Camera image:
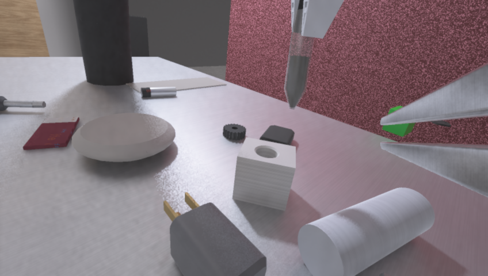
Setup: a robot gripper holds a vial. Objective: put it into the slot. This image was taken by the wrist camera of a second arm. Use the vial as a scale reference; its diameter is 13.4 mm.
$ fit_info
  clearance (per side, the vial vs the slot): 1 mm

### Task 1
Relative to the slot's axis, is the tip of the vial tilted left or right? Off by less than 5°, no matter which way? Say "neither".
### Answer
neither
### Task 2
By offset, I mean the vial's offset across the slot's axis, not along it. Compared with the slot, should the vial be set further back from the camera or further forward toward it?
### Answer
Further forward
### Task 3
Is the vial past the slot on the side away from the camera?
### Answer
Yes
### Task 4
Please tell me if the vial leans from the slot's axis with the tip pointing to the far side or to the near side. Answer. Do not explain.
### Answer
Near side
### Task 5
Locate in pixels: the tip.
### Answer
[292, 108]
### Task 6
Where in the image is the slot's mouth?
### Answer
[266, 151]
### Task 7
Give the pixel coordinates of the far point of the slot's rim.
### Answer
[268, 146]
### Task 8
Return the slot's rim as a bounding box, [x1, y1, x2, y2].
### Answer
[256, 146, 277, 157]
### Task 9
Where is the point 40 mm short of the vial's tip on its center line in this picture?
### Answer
[301, 42]
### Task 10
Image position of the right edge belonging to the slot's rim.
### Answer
[277, 153]
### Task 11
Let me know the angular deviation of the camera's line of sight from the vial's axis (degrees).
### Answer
84°
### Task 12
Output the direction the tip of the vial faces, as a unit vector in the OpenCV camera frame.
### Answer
[-0.09, 0.96, 0.25]
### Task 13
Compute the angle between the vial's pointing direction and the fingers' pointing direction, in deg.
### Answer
15°
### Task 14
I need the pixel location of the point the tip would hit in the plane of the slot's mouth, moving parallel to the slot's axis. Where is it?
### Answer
[282, 152]
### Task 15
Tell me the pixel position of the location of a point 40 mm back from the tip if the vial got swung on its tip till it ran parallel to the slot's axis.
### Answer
[306, 41]
